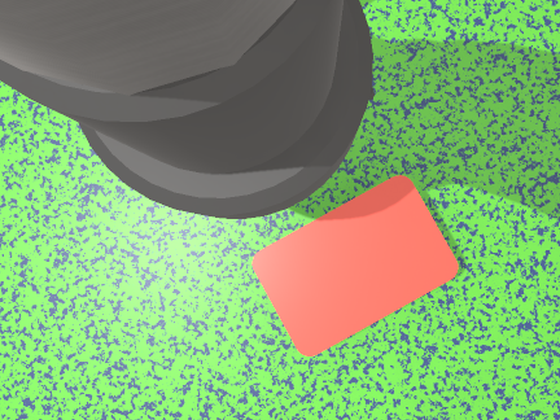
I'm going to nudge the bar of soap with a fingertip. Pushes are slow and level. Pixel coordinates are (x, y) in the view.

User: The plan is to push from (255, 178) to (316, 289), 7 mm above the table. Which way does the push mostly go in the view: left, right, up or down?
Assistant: down

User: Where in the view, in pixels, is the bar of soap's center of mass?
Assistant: (353, 263)

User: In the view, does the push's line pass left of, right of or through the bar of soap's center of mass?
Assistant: Left of it

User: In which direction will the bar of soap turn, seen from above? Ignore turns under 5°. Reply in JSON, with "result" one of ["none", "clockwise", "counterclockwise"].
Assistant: {"result": "counterclockwise"}
